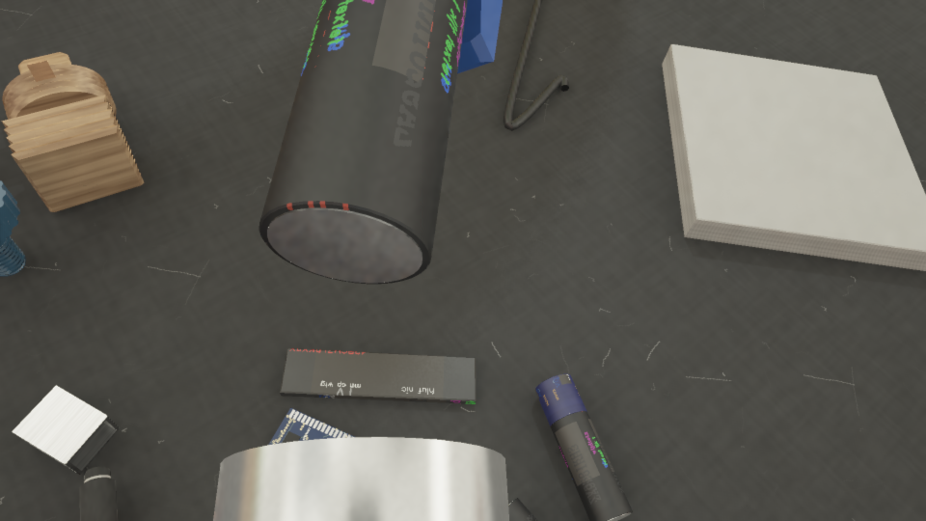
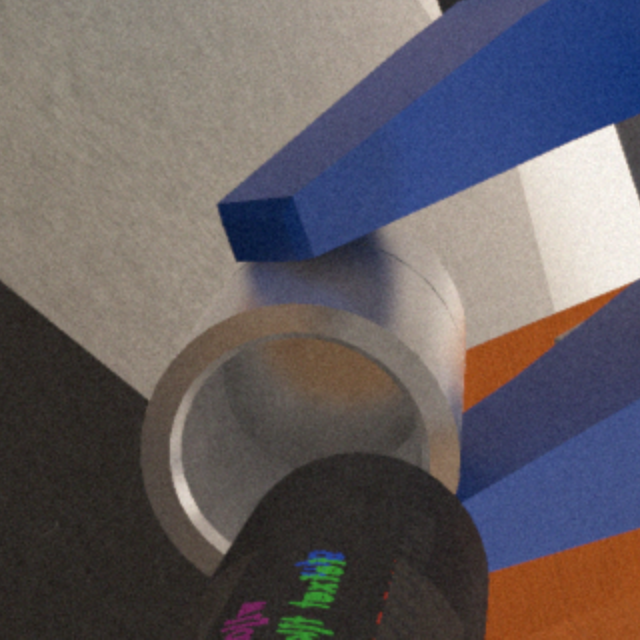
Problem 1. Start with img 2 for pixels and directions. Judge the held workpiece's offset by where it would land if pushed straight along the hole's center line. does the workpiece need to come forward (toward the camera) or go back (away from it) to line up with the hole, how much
back, 2.4 mm

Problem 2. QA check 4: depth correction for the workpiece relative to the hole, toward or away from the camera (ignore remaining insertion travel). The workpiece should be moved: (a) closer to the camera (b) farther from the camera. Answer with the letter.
b

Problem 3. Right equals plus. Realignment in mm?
-7.1 mm

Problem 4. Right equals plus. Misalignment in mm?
7.1 mm

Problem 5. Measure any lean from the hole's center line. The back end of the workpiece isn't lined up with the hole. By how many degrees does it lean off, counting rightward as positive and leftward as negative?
-3.8°

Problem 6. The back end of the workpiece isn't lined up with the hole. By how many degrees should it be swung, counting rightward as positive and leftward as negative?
+3.8°

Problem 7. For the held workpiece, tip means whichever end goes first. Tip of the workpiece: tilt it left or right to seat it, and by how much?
Left by 3.8°

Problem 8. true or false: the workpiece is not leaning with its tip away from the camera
false
